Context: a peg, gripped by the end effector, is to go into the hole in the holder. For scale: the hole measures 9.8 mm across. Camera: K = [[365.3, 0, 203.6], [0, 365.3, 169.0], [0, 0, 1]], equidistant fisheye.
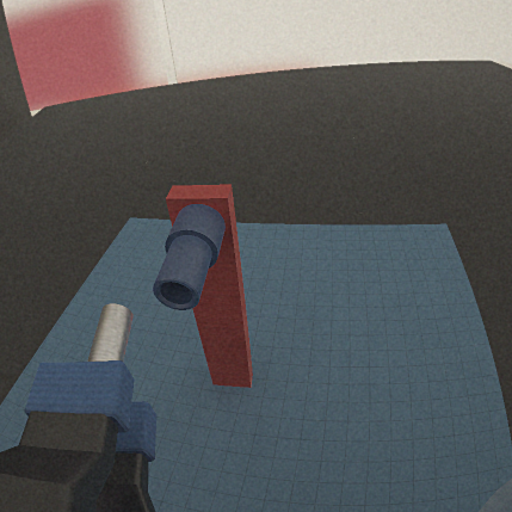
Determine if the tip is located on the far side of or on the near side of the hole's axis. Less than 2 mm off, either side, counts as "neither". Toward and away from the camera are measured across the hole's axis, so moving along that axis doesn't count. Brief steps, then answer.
Tip at (117, 313), hole at (175, 295)
Gap along the axis ≈ 9.8 mm
Pushed straight in, it lands at (129, 289)
Its miss has a component of 12.3 px to the far side
Scale that way ≈ 2.03 px/mm
Offset = 12.3 / 2.03 = 6.1 mm
Answer: far side
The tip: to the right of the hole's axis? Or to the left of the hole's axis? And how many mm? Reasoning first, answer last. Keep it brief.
Tip at (117, 313), hole at (175, 295)
Gap along the axis ≈ 9.8 mm
Pushed straight in, it lands at (129, 289)
Its miss has a component of 45.0 px left
Scale that way ≈ 3.37 px/mm
Offset = 45.0 / 3.37 = 13.4 mm
Answer: 13.4 mm left
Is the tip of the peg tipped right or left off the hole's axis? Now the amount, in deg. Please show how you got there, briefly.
Tip at (117, 313)
10 mm back along its center line: (110, 342)
If it were straight, that would be at (104, 340)
The difference has a component of 6.1 px right
At about 3.73 px/mm, that's 6.1 / 3.73 = 1.6 mm
Its rear end leans asin(1.6 / 10) = 9° that way, so its tip points left
Answer: 9° left
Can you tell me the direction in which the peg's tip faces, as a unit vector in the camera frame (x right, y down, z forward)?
[0.05, -0.53, 0.84]
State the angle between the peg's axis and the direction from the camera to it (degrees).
57
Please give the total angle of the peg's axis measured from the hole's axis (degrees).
9
